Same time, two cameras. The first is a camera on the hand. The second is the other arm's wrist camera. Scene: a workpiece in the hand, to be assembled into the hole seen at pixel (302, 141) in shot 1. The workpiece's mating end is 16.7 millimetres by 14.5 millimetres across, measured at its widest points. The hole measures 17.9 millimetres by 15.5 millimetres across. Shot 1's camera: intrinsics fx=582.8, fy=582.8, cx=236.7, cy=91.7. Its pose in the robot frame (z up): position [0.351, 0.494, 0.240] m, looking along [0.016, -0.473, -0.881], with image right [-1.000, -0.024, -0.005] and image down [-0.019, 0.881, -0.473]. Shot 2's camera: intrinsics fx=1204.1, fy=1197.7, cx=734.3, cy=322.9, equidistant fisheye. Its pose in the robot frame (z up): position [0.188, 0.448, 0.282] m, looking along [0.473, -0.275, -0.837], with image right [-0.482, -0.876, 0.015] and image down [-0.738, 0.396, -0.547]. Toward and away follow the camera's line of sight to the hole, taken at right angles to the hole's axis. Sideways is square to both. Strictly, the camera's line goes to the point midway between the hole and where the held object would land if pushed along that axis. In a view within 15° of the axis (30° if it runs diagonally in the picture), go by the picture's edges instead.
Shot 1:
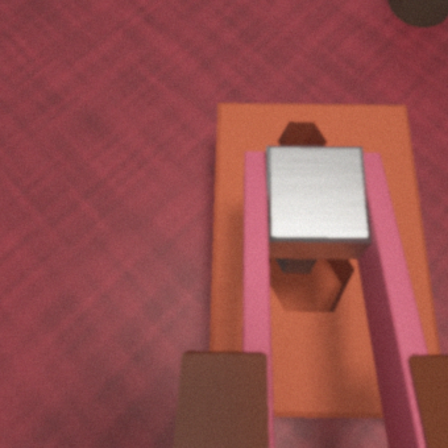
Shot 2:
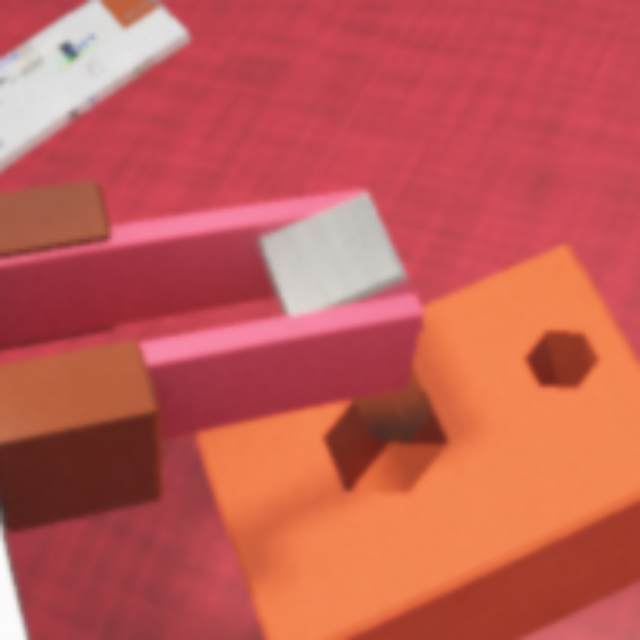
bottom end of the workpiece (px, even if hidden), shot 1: (295, 251)
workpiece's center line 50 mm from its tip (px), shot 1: (312, 203)
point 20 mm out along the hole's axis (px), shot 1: (307, 116)
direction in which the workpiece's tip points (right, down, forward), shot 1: [0.00, 0.47, 0.88]
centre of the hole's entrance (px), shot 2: (561, 359)
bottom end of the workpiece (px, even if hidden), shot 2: (397, 413)
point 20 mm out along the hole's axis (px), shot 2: (552, 310)
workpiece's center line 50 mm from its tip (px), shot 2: (341, 286)
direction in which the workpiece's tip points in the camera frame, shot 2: [-0.02, 0.55, 0.84]
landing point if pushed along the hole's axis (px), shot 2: (399, 417)
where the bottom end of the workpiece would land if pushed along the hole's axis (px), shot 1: (295, 252)
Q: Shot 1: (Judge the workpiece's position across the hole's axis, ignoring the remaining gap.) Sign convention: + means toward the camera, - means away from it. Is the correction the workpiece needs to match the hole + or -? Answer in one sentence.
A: The correction is -.
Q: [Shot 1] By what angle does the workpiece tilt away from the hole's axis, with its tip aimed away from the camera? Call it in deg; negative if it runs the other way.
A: 0.0
